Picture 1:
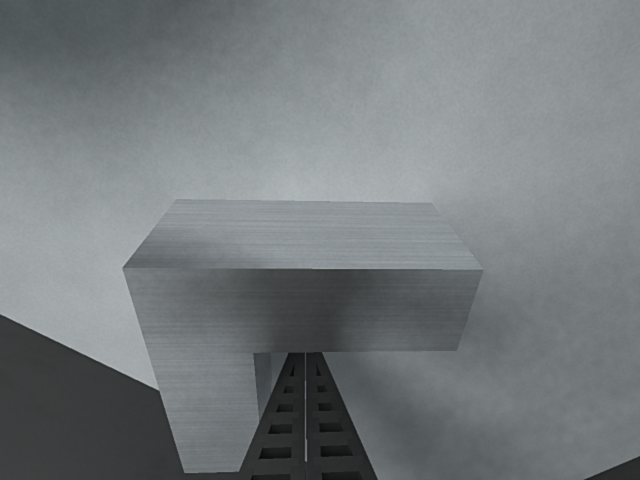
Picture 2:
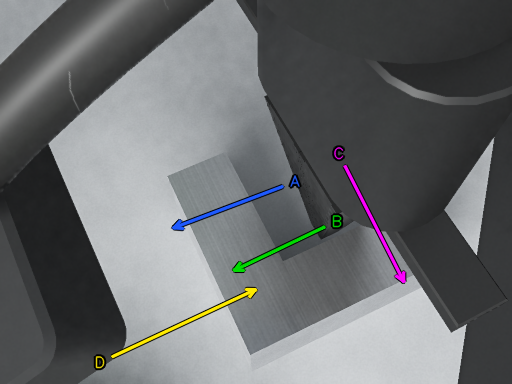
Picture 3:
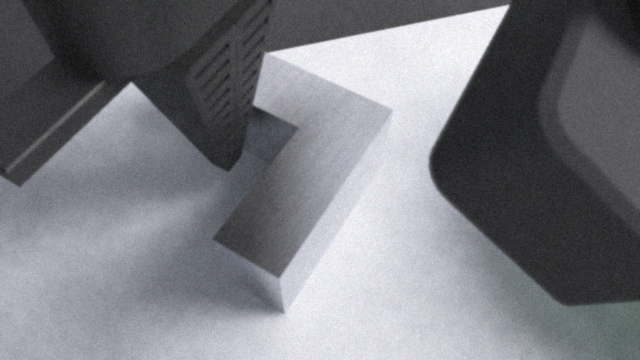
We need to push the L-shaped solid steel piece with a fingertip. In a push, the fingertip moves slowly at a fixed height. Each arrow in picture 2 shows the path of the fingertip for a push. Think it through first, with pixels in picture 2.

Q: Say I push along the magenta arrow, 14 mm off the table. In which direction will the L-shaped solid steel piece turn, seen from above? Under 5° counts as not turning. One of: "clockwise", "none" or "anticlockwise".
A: Center of mass: (288, 266)
Path: (345, 166) to (403, 281)
Looking along the push, its line passes 39 mm left of the center of mass.
Pushing on the left turns it clockwise.
Answer: clockwise
